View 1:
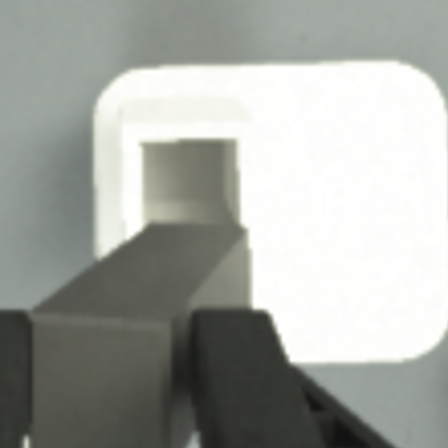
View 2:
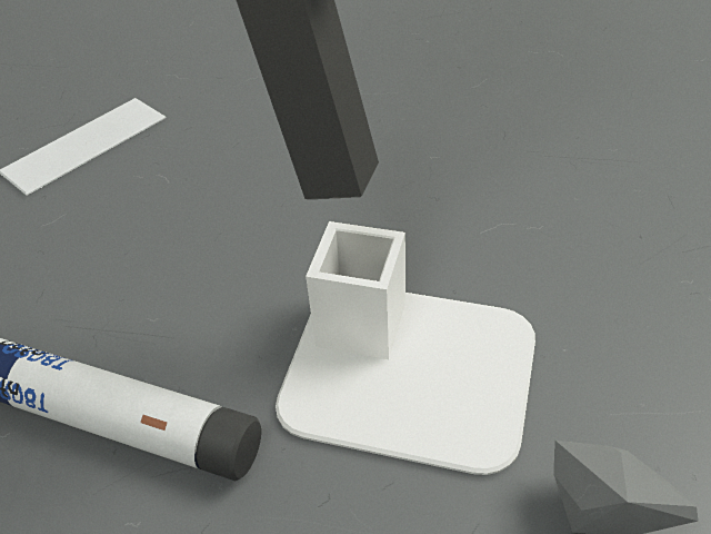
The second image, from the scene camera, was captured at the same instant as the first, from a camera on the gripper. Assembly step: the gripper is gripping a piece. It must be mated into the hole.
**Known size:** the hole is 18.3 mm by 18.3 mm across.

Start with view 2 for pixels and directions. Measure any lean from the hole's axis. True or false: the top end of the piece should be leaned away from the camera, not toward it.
False
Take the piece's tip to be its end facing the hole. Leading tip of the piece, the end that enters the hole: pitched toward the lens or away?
Toward the lens
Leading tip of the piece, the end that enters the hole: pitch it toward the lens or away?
Away
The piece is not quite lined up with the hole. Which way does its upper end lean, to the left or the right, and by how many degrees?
To the left, 11°
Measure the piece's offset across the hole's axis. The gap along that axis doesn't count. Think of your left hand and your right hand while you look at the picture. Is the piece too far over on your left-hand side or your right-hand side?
It's too far over on the left-hand side.
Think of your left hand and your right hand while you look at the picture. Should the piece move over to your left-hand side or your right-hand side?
It should move over to the right-hand side.
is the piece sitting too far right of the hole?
no
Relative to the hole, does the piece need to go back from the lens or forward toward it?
Back from the lens, 5.8 mm.
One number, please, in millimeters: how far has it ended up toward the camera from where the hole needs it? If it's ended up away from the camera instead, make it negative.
+5.8 mm
